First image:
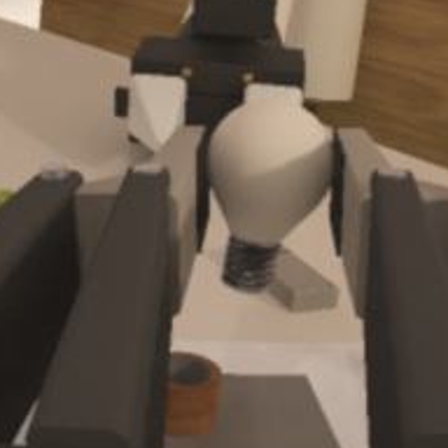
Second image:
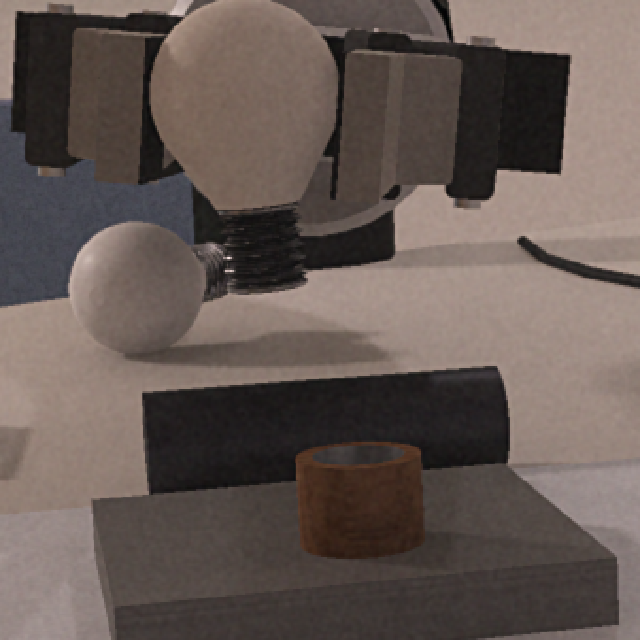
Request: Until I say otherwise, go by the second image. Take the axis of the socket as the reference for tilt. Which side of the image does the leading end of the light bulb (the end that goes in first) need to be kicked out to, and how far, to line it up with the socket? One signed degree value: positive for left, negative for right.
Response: 3°

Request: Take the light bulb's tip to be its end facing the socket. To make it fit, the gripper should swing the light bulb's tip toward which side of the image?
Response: Left

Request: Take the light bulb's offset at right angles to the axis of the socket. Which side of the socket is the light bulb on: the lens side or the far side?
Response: the far side

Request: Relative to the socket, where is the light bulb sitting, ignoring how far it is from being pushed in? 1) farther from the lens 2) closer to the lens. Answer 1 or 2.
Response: 1

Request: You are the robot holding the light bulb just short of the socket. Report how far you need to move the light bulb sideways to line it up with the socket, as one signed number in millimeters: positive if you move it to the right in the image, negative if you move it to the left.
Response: +11.7 mm

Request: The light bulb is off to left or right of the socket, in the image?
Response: Left

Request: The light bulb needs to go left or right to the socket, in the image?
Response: Right
